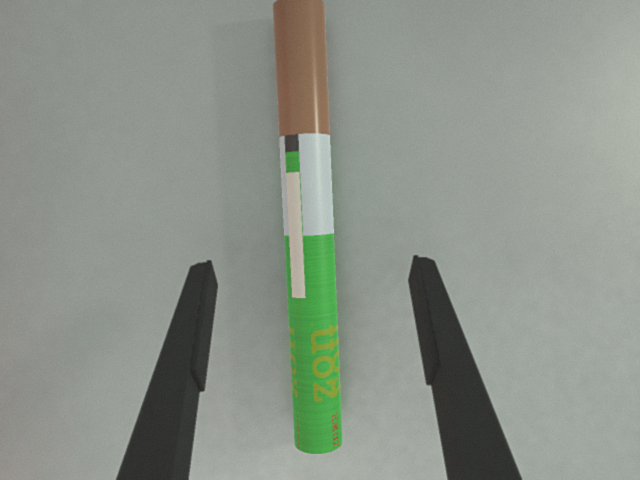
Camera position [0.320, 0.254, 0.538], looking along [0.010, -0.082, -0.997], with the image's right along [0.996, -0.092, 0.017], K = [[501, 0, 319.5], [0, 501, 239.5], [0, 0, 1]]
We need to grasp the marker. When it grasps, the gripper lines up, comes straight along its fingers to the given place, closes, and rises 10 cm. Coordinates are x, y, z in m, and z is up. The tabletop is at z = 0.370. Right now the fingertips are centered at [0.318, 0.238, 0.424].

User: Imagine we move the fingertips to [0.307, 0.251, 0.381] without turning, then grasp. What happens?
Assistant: It's held firmly, and lifts cleanly.

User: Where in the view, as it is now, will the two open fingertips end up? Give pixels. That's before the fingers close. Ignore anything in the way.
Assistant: [200, 215] and [344, 212]

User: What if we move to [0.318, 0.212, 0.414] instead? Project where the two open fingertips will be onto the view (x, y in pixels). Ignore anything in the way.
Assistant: [234, 366] and [410, 361]

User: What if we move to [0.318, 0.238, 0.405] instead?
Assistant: [228, 261] and [396, 257]

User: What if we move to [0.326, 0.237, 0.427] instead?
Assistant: [247, 274] and [447, 269]
